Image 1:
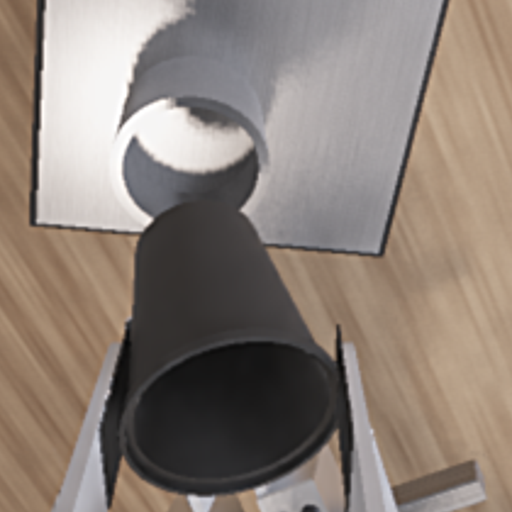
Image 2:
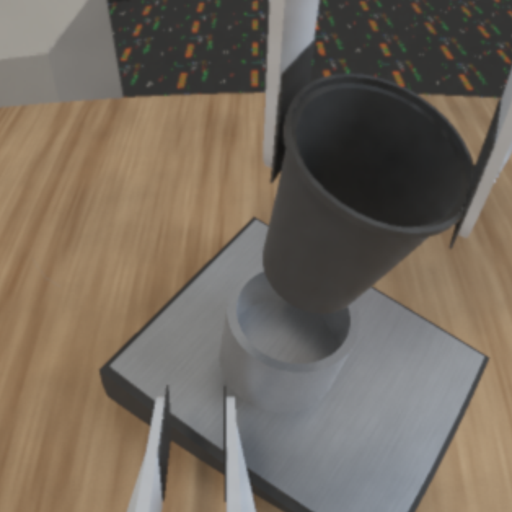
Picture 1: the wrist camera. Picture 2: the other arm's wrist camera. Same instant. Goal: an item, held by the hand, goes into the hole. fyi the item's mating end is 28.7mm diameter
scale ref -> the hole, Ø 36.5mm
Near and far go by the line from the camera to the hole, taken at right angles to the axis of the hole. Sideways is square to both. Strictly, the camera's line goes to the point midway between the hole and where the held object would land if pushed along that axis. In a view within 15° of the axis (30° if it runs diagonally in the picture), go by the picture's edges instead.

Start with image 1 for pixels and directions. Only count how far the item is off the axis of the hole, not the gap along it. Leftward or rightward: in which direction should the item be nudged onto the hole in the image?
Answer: Leftward

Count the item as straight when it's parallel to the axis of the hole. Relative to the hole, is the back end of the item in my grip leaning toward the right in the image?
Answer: Yes

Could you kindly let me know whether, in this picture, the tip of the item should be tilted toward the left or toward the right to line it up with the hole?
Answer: The tip should be tilted toward the right.

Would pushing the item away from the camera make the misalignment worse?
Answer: Yes

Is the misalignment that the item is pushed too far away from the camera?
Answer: Yes

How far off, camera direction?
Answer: 5 mm too far from the camera.

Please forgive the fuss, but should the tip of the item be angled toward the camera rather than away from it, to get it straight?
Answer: No
